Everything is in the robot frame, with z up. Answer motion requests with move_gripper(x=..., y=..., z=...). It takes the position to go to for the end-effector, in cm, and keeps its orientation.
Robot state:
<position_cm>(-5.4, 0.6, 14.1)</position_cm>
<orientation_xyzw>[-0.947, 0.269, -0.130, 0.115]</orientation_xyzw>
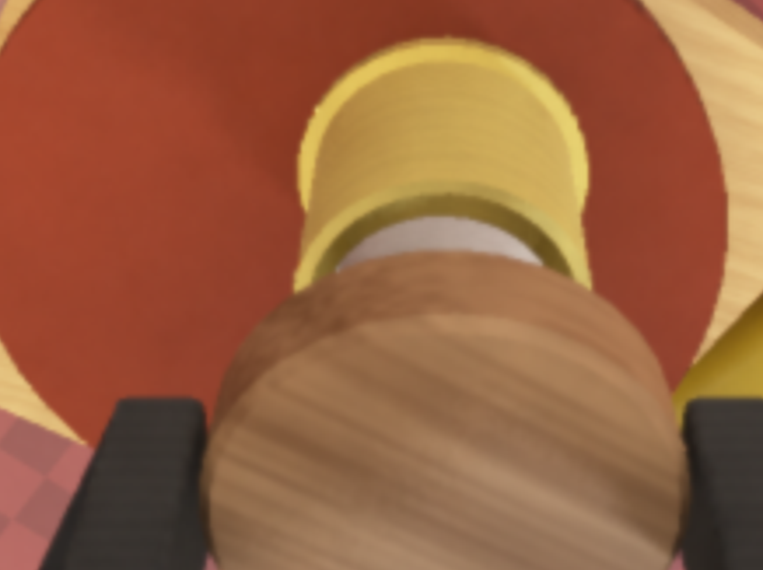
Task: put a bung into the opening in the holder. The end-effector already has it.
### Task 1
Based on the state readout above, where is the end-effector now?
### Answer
(-5.4, 0.6, 14.1)
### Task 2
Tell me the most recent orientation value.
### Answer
[-0.947, 0.269, -0.130, 0.115]
